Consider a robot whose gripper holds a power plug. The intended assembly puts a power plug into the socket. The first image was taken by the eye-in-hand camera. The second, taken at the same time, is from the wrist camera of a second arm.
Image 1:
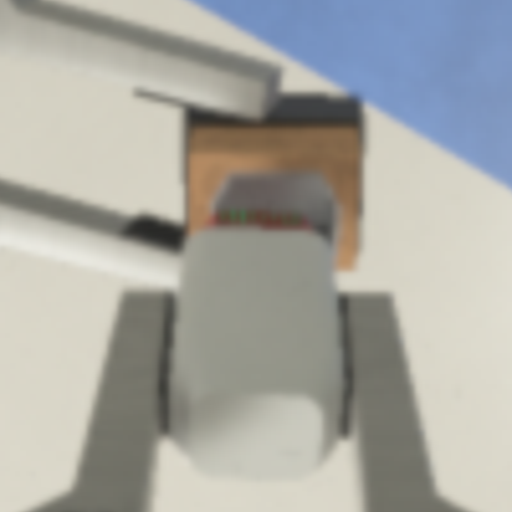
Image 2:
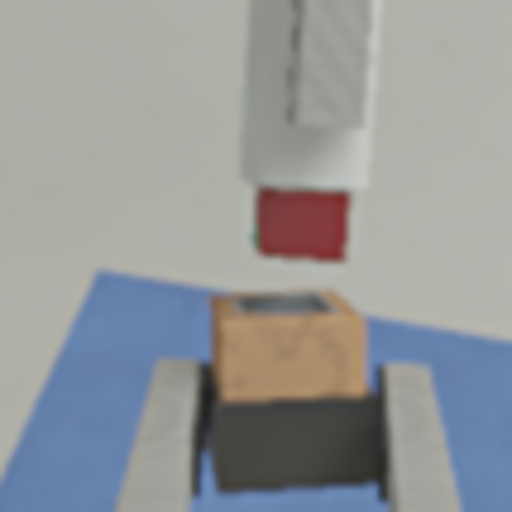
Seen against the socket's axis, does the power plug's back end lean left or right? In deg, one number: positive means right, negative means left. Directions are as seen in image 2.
5

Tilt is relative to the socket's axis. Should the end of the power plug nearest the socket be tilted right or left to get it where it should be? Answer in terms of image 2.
right

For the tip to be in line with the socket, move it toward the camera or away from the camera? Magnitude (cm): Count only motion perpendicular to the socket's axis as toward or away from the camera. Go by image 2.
Away, 0.24 cm

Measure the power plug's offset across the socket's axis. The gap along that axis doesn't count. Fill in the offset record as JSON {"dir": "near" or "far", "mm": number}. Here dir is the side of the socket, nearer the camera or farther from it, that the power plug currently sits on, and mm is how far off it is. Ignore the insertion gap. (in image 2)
{"dir": "near", "mm": 2.4}
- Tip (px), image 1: (257, 246)
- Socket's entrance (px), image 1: (274, 213)
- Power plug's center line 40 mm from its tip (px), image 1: (255, 406)
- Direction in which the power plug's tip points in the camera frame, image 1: [0.04, -0.53, 0.85]
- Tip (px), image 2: (296, 253)
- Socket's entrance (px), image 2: (282, 304)
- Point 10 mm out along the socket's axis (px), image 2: (280, 235)
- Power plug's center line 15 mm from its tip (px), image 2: (303, 147)
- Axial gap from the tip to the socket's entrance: 0.77 cm
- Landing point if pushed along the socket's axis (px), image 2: (297, 306)
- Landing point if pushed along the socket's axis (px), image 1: (257, 225)
